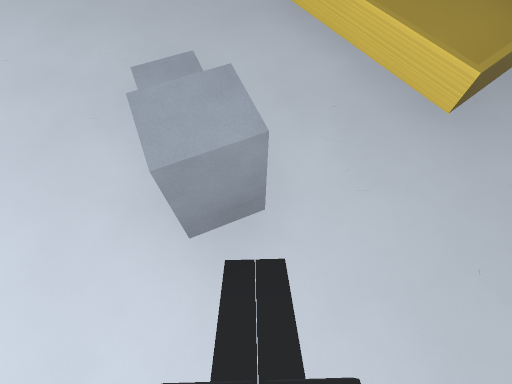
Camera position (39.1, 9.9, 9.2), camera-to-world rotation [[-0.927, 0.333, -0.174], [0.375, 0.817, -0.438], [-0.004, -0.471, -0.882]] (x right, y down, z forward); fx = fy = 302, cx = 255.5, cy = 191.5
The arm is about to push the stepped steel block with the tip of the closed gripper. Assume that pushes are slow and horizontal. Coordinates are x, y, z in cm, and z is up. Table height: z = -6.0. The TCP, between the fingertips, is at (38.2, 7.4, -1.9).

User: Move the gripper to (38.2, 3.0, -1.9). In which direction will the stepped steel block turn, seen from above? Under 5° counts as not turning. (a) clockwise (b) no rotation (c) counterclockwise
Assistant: b

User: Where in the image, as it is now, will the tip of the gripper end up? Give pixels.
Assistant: (216, 174)

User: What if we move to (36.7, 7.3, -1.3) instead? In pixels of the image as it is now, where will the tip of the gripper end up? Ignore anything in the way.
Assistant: (293, 248)

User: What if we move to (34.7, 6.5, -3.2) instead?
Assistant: (322, 227)

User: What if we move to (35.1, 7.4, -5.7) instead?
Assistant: (313, 266)

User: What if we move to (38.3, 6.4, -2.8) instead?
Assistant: (243, 254)

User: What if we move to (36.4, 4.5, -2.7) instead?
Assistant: (267, 198)

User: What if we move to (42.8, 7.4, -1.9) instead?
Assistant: (128, 323)

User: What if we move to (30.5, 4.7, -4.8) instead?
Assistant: (370, 181)
